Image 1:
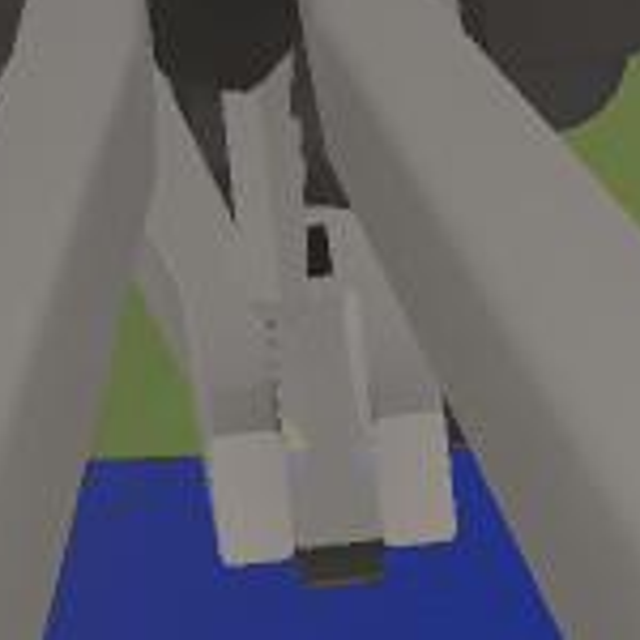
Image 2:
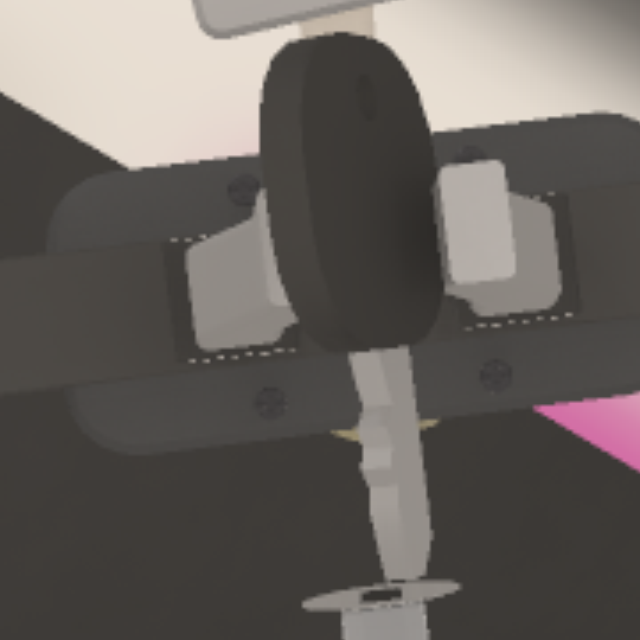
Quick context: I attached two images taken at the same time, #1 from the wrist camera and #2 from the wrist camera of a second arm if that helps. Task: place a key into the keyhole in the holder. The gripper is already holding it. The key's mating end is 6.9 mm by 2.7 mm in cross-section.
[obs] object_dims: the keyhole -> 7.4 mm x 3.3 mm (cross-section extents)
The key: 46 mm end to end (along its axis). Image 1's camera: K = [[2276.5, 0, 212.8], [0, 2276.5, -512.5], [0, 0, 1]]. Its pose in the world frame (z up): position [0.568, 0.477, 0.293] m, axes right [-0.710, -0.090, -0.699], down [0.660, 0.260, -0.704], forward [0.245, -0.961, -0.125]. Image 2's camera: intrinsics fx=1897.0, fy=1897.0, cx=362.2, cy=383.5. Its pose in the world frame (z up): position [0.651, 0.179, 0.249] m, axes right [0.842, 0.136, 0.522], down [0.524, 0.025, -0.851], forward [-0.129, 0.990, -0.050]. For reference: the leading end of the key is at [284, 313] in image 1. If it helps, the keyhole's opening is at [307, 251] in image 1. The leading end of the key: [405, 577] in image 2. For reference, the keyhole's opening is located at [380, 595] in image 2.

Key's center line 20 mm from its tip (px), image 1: [257, 48]
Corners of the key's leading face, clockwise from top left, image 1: [272, 302], [308, 308], [297, 323], [261, 318]
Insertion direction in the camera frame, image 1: [0.10, 0.98, 0.19]
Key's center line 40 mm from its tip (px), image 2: [347, 106]
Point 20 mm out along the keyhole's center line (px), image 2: [350, 348]
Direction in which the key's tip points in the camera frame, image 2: [0.12, 0.99, 0.02]
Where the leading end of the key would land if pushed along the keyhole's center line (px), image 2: [405, 579]
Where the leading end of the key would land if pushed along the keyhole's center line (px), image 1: [285, 315]
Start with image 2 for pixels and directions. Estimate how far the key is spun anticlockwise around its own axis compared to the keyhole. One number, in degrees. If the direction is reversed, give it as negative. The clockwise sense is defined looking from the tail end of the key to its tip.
-25.8
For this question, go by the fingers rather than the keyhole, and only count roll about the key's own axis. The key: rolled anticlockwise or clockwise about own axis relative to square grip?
Clockwise
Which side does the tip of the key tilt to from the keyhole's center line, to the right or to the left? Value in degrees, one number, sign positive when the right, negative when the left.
0.0
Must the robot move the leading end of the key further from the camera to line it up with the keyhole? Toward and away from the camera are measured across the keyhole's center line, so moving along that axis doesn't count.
No
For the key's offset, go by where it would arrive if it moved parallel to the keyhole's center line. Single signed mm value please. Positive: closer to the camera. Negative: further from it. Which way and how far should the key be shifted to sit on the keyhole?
8.2
